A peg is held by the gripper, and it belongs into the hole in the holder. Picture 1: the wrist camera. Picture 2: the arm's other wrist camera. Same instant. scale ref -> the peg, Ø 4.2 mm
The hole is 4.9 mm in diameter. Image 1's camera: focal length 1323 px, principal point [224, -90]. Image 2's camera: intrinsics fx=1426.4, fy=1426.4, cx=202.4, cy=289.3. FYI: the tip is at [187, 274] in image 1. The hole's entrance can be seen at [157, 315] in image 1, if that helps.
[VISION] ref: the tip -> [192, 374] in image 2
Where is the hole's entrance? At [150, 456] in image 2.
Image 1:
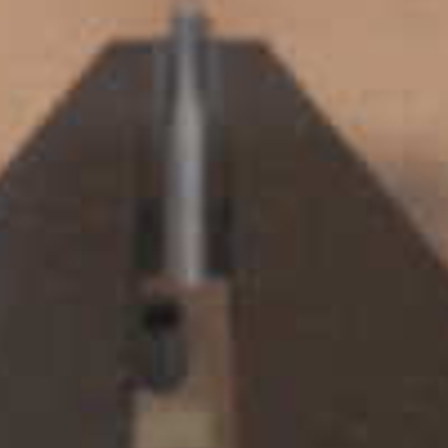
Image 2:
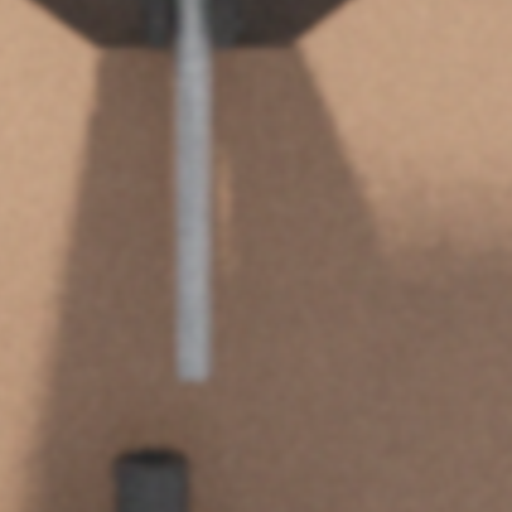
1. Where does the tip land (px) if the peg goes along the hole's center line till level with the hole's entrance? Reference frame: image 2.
[194, 455]
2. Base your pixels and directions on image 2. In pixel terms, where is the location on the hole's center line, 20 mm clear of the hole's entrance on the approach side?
[142, 260]
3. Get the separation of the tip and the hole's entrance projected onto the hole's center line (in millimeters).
8.3
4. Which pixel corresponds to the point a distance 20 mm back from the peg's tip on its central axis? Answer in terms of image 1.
[187, 173]
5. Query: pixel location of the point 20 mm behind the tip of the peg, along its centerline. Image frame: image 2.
[192, 174]
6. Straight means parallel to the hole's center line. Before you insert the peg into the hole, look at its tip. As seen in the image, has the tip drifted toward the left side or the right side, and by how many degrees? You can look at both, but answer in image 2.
The left side, 1.7 degrees
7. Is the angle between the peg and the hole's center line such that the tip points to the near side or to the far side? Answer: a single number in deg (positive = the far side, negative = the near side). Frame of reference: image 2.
+1.2
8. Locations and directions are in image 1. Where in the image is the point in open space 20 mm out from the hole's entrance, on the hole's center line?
[150, 217]
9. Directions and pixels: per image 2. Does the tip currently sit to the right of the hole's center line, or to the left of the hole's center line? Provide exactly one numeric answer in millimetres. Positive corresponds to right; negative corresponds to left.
+4.5
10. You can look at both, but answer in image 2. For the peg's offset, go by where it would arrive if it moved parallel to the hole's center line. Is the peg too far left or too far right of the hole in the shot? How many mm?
Right, 4.5 mm
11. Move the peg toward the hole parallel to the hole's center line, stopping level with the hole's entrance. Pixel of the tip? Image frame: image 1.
[189, 313]
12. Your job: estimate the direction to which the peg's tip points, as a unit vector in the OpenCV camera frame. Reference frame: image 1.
[-0.01, 0.81, 0.59]
